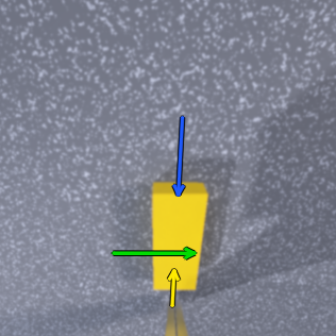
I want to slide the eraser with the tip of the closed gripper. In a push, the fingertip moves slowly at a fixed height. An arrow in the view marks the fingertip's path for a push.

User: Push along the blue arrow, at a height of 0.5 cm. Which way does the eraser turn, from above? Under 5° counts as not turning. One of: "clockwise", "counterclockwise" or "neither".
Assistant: neither
